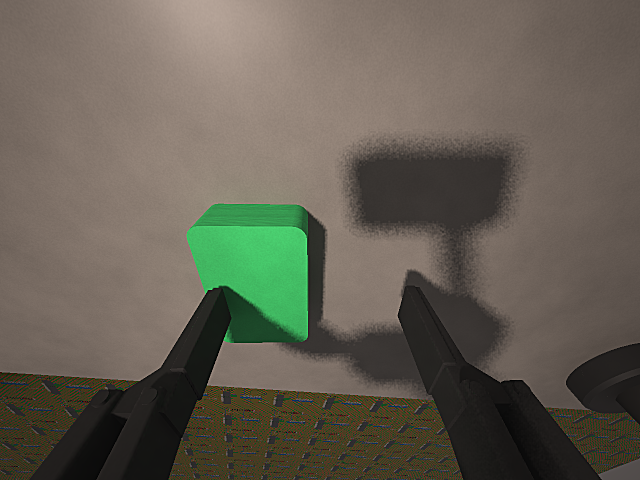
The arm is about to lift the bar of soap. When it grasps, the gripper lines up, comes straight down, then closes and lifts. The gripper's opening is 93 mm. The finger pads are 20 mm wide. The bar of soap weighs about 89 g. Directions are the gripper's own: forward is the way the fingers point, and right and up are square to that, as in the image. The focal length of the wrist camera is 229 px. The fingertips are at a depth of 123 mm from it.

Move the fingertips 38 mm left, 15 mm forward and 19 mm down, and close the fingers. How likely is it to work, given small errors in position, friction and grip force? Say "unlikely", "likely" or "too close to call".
likely

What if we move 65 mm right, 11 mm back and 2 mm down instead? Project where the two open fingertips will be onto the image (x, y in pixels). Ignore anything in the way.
[351, 321] and [531, 318]

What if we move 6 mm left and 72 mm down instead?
[241, 376] and [373, 373]

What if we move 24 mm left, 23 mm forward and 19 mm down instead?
[208, 298] and [348, 296]

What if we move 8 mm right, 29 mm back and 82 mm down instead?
[253, 432] and [403, 428]
